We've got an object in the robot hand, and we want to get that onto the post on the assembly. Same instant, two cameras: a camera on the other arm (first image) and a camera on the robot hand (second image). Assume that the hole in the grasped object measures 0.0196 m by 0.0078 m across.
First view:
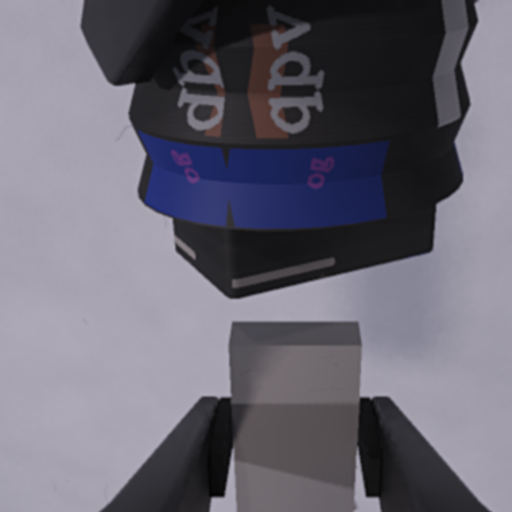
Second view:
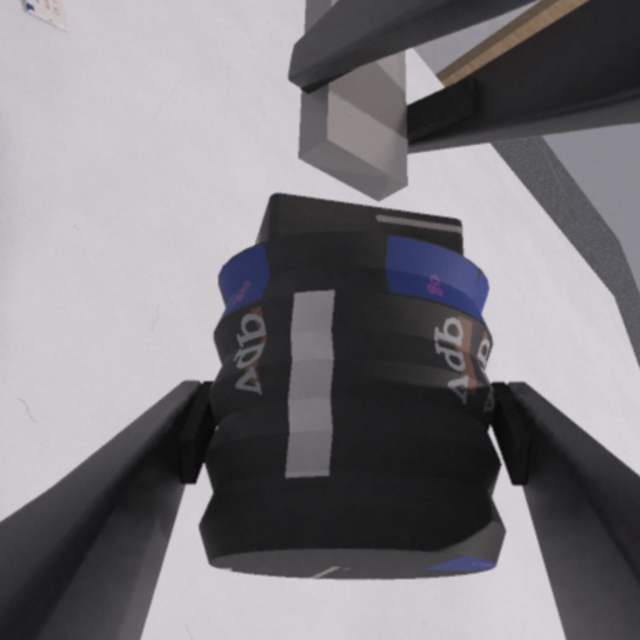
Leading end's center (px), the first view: [303, 251]
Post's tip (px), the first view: [295, 333]
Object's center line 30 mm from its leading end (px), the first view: [301, 13]
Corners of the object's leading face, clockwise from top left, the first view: [172, 250], [361, 211], [437, 252], [229, 302]
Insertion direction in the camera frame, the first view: [0.00, 0.86, 0.51]
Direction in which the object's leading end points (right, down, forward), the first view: [0.02, 0.86, 0.51]
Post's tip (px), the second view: [354, 172]
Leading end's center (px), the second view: [354, 234]
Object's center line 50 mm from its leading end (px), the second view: [353, 546]
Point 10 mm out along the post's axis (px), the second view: [353, 222]
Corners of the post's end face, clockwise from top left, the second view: [297, 158], [327, 139], [408, 185], [378, 202]
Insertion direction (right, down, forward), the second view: [0.01, -0.91, 0.41]
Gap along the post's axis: 14 mm
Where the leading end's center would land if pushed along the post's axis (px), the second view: [355, 165]
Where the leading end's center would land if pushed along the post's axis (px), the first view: [303, 338]
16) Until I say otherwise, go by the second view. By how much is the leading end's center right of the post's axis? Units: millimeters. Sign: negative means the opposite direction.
0
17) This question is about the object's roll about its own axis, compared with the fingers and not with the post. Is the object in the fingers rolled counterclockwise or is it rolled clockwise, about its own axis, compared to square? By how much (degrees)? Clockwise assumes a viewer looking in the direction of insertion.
Clockwise, 15°
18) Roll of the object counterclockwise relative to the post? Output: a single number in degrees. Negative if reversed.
29
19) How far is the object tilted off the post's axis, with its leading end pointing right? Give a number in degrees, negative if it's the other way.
0
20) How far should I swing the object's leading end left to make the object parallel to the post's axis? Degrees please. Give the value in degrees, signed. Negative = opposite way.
0
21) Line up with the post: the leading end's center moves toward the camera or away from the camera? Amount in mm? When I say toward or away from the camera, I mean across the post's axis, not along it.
Away, 2 mm
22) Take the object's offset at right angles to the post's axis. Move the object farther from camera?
Yes
